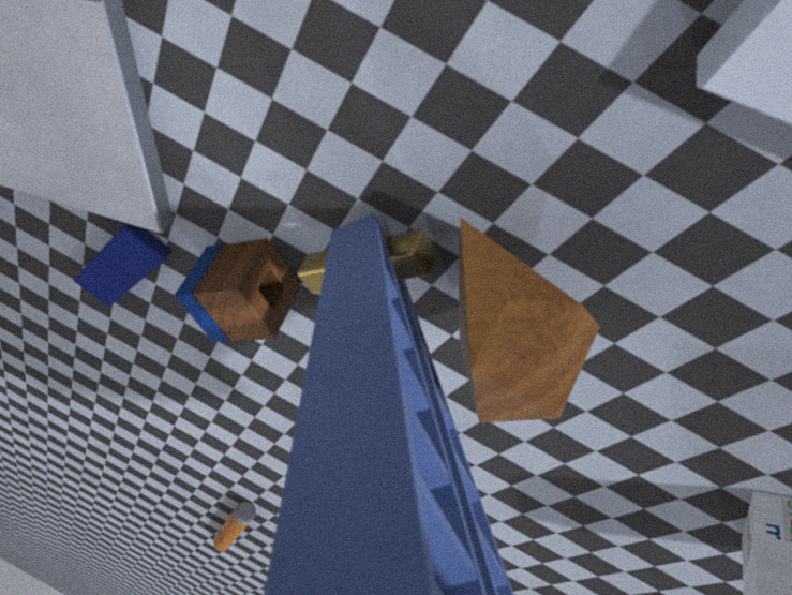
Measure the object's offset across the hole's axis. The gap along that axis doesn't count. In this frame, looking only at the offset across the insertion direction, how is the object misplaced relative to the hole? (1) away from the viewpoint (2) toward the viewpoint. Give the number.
2
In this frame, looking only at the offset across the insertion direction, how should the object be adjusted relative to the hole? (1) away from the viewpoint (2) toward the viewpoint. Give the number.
1
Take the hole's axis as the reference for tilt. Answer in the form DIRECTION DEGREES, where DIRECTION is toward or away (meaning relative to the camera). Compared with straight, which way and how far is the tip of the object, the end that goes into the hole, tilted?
away 3
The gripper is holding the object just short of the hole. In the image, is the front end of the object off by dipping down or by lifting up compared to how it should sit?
down
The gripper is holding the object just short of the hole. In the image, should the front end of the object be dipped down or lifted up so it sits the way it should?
up
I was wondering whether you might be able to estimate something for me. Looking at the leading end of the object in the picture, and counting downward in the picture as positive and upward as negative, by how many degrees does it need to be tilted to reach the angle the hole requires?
-4°
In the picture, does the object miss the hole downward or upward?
It misses upward in the picture.
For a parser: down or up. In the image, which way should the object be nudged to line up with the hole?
down
